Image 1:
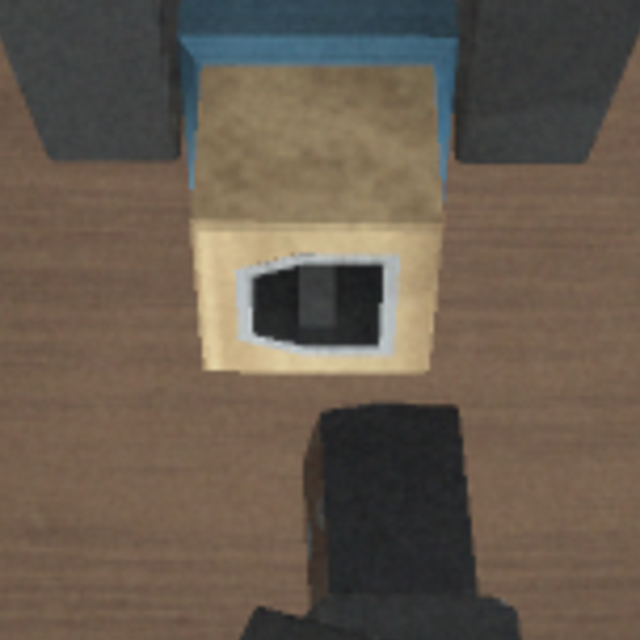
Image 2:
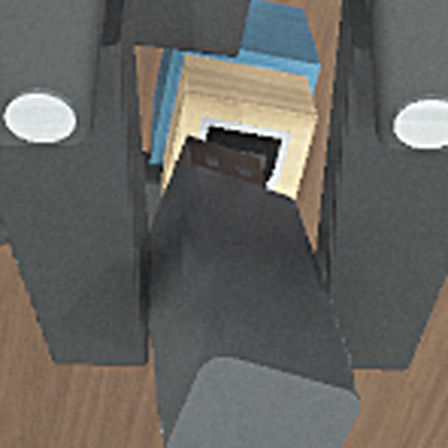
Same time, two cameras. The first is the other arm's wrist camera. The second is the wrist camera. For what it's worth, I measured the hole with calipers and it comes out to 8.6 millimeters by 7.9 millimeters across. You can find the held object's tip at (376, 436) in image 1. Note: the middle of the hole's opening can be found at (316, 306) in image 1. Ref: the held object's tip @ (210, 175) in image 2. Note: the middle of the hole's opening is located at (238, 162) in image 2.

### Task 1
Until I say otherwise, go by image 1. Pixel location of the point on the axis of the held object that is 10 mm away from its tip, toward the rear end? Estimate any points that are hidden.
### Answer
(388, 605)

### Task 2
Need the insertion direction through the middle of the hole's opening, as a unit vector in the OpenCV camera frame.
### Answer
[0.01, -0.76, 0.64]

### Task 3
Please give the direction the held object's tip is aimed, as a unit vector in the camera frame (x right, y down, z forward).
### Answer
[-0.05, -0.80, 0.60]

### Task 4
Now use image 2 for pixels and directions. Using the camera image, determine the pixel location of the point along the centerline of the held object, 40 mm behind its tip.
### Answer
(253, 387)

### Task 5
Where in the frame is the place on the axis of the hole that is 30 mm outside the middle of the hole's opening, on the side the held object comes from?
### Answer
(251, 299)

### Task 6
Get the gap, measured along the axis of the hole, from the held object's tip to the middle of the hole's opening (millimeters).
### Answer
12 mm

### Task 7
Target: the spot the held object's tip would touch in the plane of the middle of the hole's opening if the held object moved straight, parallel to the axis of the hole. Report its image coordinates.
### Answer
(208, 130)

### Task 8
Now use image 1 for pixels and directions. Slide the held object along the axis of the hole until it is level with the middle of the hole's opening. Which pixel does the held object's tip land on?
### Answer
(372, 264)

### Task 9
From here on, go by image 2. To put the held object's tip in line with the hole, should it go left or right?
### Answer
Right

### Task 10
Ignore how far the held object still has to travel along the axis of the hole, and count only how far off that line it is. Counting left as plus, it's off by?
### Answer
3 mm

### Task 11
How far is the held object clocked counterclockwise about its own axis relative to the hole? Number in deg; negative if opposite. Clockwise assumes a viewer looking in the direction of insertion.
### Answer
-9

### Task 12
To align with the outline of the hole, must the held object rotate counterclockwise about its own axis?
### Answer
Yes

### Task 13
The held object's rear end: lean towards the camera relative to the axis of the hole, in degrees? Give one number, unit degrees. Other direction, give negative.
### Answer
2

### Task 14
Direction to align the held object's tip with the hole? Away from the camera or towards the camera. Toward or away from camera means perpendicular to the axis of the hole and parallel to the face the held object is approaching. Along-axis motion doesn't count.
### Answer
Away

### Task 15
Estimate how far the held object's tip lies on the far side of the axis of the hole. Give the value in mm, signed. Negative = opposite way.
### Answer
-4

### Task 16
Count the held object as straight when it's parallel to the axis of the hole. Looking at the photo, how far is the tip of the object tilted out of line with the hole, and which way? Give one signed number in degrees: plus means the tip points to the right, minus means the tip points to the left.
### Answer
-4°

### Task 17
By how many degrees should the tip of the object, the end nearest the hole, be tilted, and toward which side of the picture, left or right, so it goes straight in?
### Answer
4° to the right

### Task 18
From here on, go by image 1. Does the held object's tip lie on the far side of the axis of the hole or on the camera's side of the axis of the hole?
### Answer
Camera's side

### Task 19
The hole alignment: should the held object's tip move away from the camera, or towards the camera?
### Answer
Away
